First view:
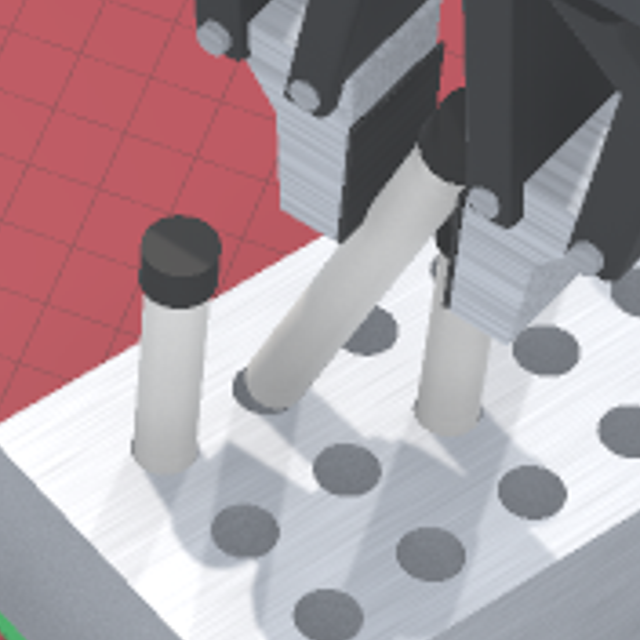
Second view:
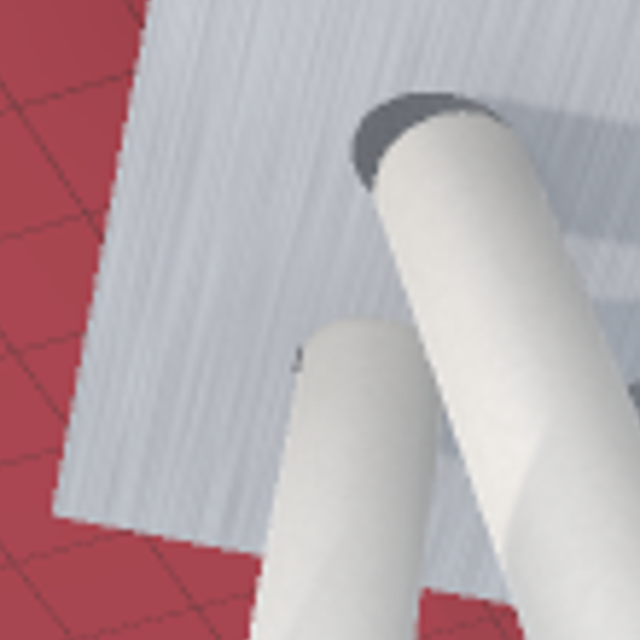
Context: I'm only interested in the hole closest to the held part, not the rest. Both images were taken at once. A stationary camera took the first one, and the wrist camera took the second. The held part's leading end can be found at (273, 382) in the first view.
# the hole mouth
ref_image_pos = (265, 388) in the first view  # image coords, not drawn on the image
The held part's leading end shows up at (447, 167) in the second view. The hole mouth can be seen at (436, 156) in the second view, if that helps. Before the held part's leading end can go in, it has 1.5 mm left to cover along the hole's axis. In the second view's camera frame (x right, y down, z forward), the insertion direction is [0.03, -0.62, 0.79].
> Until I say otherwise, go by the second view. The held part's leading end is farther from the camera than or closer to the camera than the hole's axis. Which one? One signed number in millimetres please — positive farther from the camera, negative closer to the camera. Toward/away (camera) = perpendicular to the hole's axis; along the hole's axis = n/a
-1
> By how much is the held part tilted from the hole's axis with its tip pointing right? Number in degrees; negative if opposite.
-19
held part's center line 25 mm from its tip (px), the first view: (332, 308)
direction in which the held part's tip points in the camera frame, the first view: [-0.18, 0.36, 0.92]
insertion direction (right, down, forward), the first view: [0.06, 0.57, 0.82]
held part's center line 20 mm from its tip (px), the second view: (545, 423)
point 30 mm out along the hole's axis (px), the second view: (376, 571)
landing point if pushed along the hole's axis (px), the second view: (450, 150)
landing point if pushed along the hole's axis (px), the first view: (272, 389)
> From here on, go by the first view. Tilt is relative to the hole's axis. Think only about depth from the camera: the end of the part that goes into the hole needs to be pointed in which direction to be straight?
Toward the camera
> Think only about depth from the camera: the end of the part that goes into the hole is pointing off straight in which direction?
Away from the camera
